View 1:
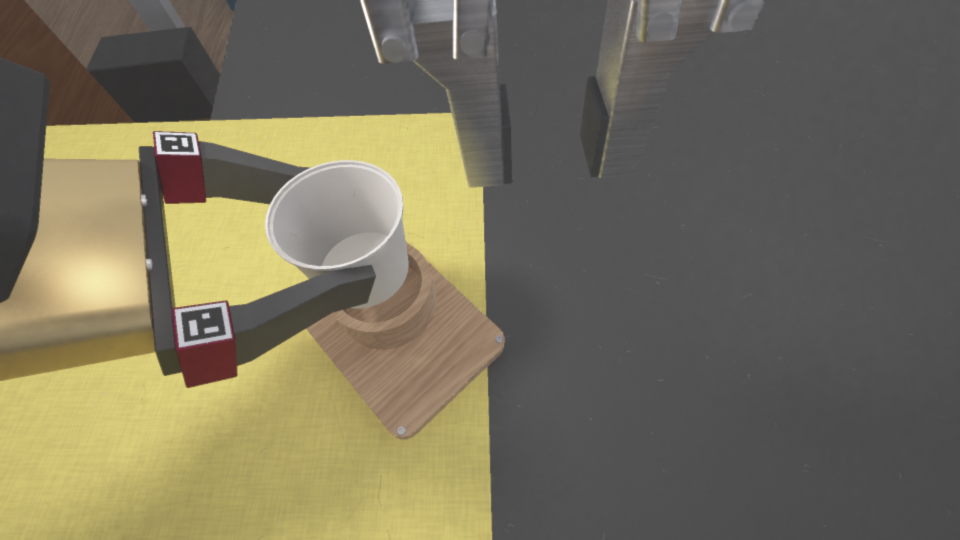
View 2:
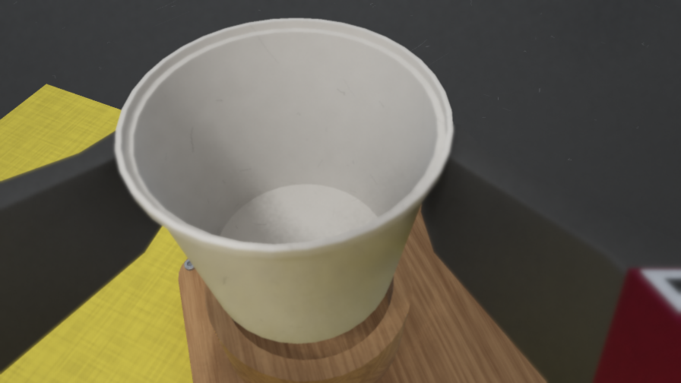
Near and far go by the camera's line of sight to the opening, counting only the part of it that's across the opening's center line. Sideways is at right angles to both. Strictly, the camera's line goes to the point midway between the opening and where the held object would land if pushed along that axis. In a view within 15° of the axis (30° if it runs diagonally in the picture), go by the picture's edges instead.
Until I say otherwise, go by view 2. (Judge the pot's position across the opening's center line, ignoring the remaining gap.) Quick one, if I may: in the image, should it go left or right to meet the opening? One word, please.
right
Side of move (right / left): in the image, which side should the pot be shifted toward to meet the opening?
Right
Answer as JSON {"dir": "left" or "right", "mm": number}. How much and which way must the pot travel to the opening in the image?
{"dir": "right", "mm": 1.2}
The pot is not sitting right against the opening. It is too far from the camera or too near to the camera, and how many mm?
Too near to the camera, by 3.7 mm.
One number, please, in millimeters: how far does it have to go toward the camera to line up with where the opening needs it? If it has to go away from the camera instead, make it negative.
-3.7 mm
